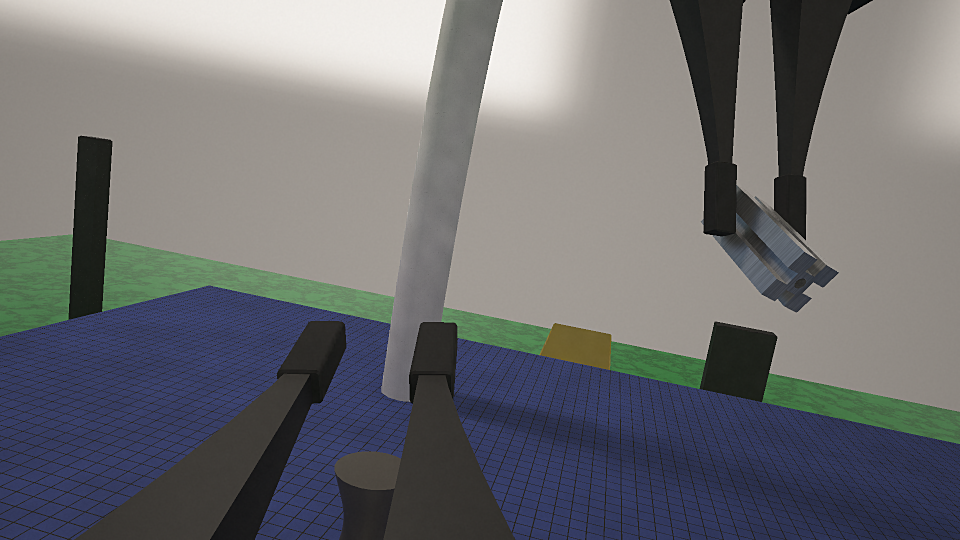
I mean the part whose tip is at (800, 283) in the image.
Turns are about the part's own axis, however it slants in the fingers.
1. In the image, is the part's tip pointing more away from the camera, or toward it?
Toward
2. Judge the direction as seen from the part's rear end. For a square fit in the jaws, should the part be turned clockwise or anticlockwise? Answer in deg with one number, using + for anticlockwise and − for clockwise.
-18
